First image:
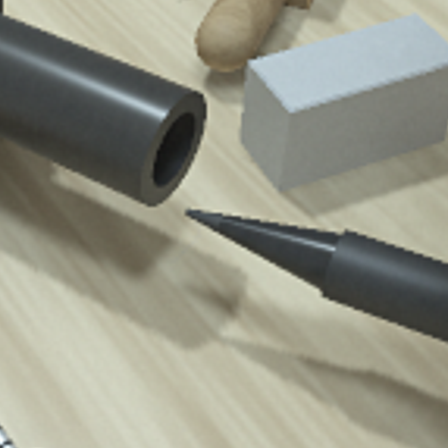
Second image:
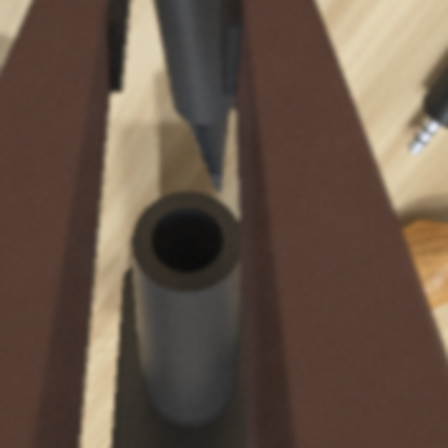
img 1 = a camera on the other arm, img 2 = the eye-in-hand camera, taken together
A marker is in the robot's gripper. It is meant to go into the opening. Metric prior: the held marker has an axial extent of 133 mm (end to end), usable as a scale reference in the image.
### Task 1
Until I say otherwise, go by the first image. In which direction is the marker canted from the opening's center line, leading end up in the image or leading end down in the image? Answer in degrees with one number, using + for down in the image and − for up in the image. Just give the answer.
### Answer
5

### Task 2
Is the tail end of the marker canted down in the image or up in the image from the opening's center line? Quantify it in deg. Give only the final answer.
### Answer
Up, 5°

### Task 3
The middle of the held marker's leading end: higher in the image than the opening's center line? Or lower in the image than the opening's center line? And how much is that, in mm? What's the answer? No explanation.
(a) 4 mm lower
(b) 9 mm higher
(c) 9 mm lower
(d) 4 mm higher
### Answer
c

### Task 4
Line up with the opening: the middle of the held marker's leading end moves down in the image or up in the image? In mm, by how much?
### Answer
Up, 9 mm

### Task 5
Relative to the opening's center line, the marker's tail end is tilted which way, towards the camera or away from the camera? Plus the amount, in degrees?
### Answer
Away, 3°
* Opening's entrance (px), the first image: (174, 149)
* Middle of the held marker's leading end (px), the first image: (186, 211)
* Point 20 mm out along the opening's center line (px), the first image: (272, 192)
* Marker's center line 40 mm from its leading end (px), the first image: (405, 288)
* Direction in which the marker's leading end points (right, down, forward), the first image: [-0.85, -0.32, 0.42]
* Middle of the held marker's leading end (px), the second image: (218, 189)
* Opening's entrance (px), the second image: (187, 239)
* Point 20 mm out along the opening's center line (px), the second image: (186, 176)
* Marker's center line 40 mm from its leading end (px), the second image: (197, 52)
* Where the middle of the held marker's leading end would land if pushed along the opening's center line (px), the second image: (218, 209)
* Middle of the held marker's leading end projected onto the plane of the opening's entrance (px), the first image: (154, 197)
